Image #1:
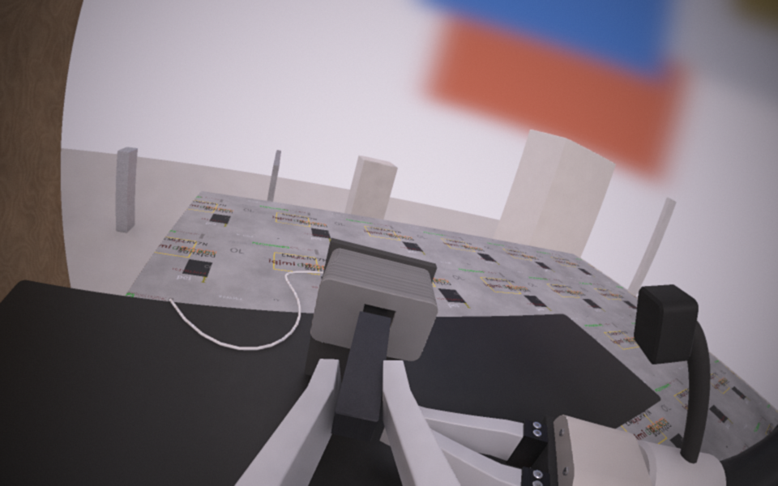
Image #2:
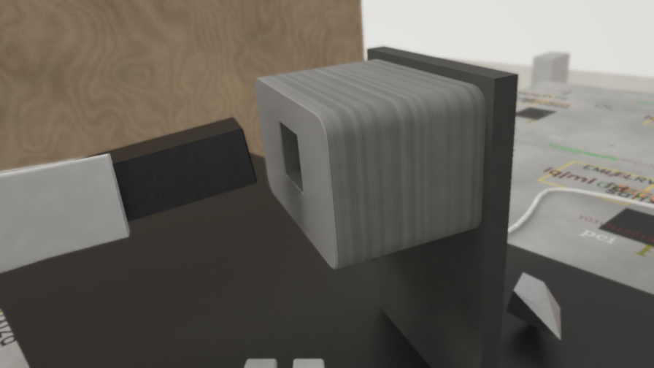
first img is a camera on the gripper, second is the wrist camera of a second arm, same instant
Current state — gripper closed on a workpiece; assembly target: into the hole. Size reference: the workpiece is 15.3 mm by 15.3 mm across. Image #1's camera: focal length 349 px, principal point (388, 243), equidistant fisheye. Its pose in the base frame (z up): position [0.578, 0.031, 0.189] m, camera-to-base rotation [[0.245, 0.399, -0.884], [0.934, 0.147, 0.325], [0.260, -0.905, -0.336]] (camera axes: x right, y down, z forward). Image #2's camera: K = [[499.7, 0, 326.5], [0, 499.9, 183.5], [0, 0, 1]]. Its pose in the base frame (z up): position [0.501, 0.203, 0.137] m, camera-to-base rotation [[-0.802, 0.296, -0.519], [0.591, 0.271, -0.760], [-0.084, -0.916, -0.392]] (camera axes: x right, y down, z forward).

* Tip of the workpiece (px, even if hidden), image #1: (372, 325)
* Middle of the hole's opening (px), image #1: (376, 320)
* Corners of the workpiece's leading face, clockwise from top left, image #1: (360, 311), (390, 318), (384, 339), (356, 333)
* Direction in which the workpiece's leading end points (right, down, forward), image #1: [0.08, -0.43, 0.90]
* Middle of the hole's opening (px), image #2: (290, 156)
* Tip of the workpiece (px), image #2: (245, 148)
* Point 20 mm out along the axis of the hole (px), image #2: (219, 171)
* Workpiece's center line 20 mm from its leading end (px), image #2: (172, 169)
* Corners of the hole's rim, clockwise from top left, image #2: (278, 121), (296, 136), (303, 193), (285, 174)
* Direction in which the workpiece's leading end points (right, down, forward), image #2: [0.93, -0.29, 0.22]
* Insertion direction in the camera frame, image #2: [0.93, -0.22, 0.31]
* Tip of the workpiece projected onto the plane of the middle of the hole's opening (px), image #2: (286, 140)
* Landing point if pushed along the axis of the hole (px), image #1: (373, 313)
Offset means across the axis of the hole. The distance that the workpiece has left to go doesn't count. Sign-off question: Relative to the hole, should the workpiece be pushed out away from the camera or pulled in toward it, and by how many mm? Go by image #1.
Out away from the camera, 4.5 mm
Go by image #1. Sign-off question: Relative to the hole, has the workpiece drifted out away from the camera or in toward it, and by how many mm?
In toward the camera, 4.5 mm
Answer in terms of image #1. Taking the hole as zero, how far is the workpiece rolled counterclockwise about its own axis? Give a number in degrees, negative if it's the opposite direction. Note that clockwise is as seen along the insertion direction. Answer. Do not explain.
+3
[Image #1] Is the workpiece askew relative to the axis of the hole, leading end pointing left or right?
Right
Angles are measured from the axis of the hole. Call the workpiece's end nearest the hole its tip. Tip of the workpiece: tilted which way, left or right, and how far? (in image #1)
4° to the right
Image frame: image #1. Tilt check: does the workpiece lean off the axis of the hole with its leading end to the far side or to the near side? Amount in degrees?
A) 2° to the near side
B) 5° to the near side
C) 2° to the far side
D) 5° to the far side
B
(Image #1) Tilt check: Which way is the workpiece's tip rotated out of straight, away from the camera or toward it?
The tip is rotated 5° toward the camera.
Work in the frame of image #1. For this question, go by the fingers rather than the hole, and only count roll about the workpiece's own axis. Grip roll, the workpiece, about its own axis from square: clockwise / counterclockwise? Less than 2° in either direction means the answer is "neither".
Clockwise
